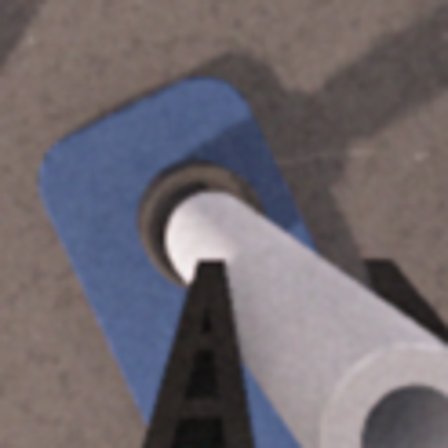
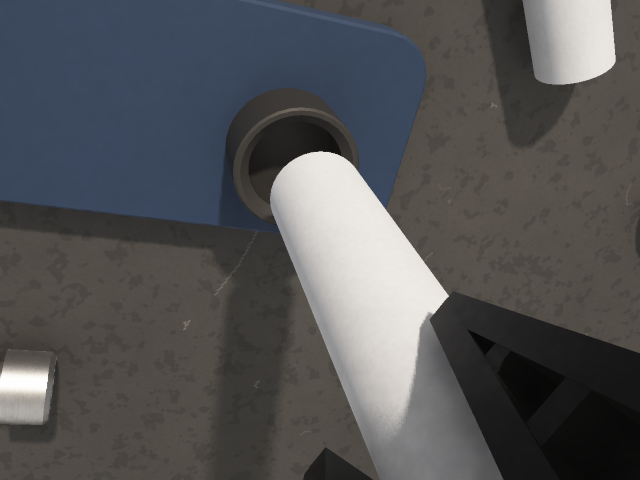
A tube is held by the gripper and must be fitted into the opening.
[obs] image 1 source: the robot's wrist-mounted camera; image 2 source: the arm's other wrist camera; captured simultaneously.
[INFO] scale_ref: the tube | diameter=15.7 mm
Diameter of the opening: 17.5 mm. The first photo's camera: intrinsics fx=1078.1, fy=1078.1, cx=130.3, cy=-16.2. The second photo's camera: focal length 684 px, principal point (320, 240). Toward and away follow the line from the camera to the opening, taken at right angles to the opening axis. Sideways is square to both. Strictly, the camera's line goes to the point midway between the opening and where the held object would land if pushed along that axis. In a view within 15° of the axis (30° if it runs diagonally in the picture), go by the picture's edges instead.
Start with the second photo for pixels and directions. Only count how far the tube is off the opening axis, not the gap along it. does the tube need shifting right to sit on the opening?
no

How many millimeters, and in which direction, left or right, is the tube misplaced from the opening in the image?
0.8 mm, right
